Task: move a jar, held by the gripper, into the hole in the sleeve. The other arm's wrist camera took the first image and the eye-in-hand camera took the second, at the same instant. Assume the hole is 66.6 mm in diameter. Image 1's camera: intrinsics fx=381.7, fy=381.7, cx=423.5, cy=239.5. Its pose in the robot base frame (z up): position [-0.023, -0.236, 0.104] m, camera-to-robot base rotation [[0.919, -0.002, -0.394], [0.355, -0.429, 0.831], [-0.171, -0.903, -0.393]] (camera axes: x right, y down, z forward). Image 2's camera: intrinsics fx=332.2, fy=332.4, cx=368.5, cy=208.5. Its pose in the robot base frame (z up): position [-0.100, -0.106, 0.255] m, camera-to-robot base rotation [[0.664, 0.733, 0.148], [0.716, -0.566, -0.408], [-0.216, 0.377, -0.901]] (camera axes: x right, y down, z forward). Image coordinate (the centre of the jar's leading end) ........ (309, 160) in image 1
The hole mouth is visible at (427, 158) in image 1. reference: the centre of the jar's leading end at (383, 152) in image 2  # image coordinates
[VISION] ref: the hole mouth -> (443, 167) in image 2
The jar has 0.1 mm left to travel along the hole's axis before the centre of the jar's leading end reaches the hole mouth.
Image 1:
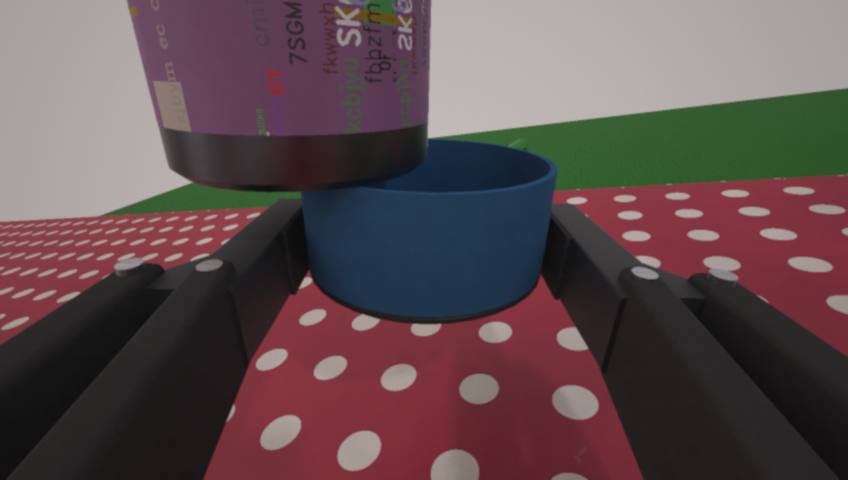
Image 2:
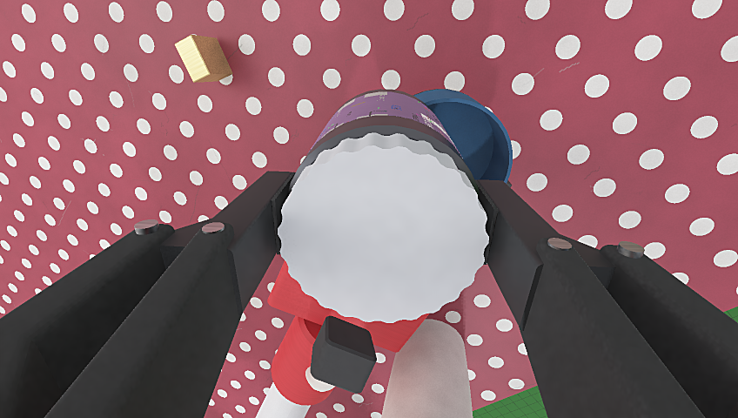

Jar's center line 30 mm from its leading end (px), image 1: (296, 32)
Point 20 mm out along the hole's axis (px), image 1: (429, 81)
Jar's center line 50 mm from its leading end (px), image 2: (382, 193)
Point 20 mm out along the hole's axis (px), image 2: (449, 182)
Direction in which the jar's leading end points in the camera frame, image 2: [0.05, -0.46, 0.88]
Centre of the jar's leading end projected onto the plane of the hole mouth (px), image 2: (383, 152)
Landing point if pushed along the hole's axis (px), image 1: (309, 160)

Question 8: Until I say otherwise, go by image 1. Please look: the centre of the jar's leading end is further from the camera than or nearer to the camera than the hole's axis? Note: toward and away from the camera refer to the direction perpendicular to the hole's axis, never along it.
Nearer

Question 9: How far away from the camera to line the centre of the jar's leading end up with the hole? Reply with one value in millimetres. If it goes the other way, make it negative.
2

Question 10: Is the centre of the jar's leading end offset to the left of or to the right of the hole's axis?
Left
